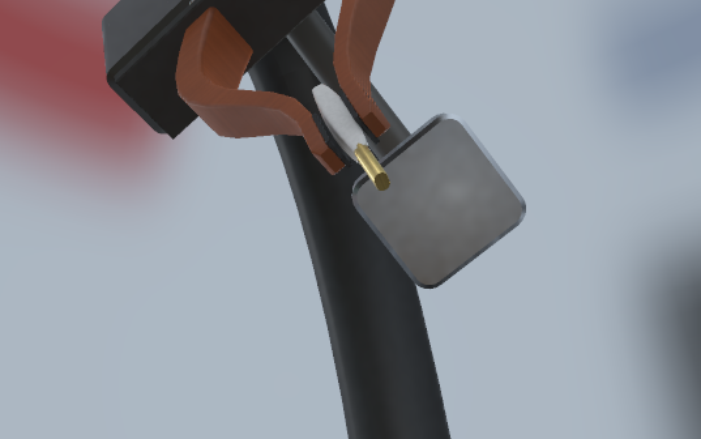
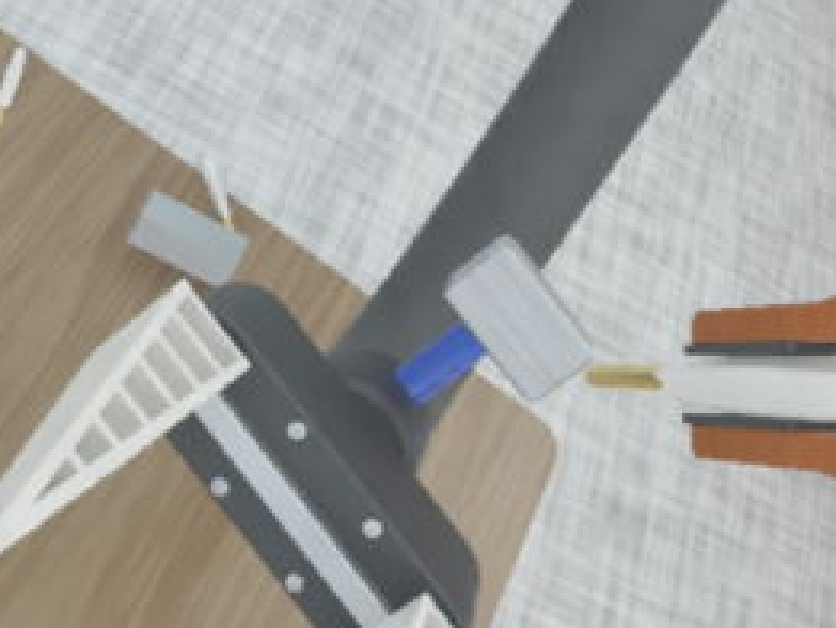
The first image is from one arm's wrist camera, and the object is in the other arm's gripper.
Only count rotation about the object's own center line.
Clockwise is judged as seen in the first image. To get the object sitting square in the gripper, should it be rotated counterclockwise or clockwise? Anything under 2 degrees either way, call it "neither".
Counterclockwise

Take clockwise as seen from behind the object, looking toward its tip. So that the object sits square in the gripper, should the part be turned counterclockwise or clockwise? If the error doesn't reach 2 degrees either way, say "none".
Clockwise
